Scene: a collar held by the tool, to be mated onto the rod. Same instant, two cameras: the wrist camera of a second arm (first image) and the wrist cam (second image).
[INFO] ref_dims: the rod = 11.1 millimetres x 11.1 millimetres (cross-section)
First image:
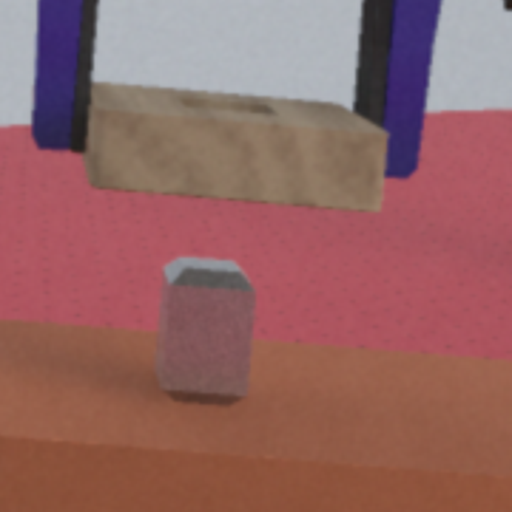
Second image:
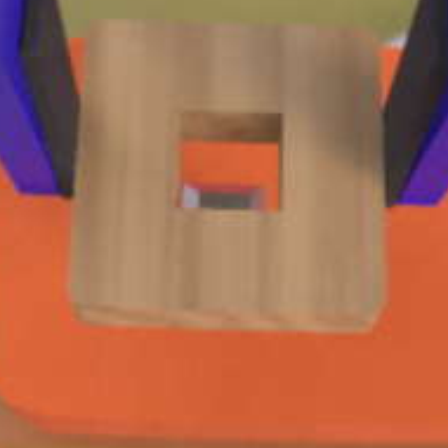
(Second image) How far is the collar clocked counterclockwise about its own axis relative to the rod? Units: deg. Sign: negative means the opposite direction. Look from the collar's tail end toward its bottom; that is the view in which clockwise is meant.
0

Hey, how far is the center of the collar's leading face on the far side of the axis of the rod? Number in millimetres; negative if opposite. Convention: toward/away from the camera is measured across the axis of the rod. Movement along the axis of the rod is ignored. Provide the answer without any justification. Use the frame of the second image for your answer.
0.0
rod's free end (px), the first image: [210, 264]
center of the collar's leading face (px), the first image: [219, 178]
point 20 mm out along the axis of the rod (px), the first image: [223, 112]
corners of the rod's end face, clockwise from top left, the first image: [180, 256], [233, 261], [240, 271], [185, 267]
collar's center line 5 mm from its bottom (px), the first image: [223, 141]
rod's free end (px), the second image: [224, 218]
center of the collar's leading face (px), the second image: [228, 188]
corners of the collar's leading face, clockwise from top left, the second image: [93, 54], [369, 62], [374, 333], [74, 324]
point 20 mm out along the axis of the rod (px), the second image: [227, 163]
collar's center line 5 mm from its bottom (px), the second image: [229, 174]
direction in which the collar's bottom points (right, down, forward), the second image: [0.02, 0.38, 0.92]
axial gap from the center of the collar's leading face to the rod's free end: 11.3 mm
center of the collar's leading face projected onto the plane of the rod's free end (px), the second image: [226, 218]
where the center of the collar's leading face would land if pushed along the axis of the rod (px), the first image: [212, 264]
